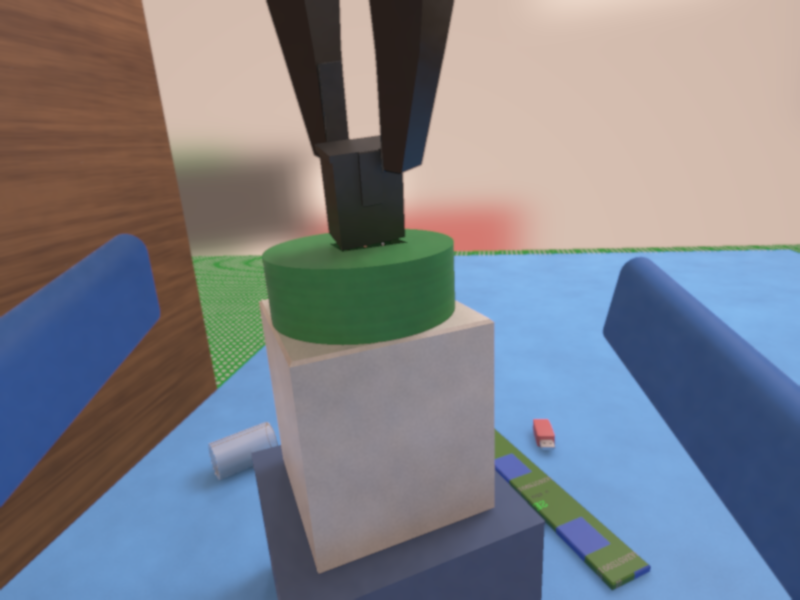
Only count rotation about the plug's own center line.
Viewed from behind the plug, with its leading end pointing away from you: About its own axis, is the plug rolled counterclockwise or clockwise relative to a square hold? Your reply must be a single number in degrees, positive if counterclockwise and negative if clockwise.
-27.6
